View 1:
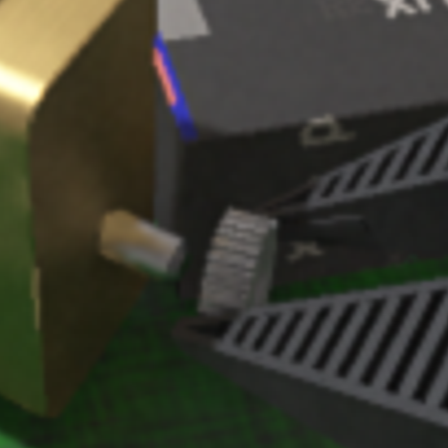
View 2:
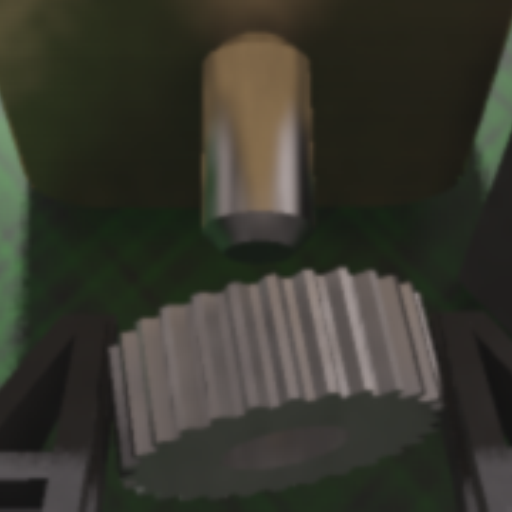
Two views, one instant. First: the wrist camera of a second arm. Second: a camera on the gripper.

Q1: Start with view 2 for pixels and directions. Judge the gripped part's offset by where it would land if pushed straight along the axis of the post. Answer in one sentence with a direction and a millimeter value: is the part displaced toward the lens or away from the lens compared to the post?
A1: It is displaced 2 mm toward the lens.
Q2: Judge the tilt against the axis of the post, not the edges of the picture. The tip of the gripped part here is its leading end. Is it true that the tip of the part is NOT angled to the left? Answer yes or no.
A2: no
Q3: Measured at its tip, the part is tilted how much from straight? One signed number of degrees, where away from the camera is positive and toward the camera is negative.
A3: +2°
